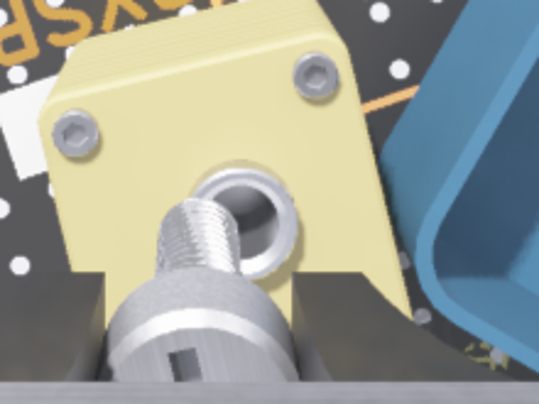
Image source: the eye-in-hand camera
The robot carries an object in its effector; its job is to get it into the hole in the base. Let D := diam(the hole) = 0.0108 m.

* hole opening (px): (241, 226)
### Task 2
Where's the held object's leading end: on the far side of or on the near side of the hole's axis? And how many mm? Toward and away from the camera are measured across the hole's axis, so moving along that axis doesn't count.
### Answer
7.0 mm to the near side
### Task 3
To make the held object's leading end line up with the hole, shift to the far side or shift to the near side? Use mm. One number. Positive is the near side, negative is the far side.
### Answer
-7.0
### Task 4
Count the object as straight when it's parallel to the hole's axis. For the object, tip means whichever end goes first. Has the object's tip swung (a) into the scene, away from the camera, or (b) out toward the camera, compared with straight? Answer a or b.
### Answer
b
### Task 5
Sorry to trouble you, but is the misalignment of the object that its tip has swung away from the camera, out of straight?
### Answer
No
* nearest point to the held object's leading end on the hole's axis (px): (248, 290)
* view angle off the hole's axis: 21.0°
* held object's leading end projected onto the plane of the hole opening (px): (198, 178)
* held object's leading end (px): (198, 235)
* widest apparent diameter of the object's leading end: 79 px
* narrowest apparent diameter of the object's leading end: 76 px
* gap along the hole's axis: 20.4 mm
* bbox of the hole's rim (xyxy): [203, 188, 279, 264]
